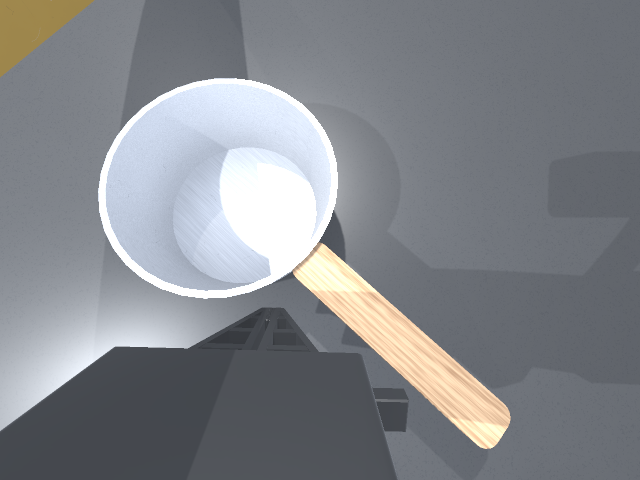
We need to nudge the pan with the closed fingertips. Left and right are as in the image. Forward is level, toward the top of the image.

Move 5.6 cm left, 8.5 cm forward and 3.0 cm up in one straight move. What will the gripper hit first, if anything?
The pan

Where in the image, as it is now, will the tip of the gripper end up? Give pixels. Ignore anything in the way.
(156, 145)

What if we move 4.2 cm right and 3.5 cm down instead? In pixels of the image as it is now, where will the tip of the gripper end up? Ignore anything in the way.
(344, 317)

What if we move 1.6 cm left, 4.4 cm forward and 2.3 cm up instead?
(237, 229)

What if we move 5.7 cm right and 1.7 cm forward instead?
(377, 288)

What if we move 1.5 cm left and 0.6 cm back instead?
(244, 331)
